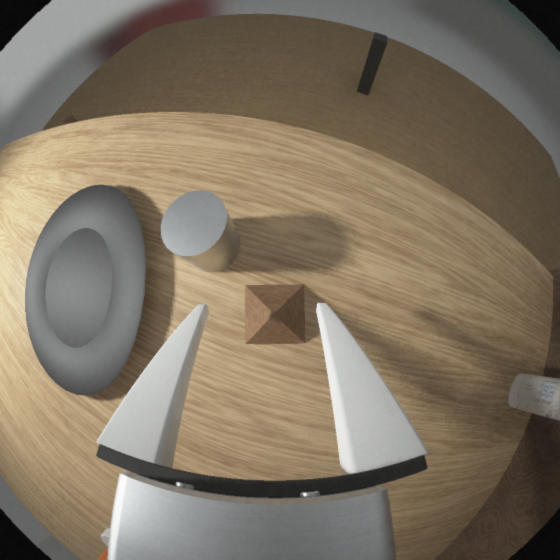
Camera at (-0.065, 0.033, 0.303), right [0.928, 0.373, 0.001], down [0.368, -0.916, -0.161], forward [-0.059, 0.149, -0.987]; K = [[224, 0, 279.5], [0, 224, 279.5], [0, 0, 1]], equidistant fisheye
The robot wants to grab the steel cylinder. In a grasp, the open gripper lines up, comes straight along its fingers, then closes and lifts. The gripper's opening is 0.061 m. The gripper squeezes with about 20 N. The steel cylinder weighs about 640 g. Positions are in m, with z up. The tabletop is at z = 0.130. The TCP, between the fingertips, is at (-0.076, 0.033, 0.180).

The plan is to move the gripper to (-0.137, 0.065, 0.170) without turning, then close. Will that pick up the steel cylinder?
Yes.
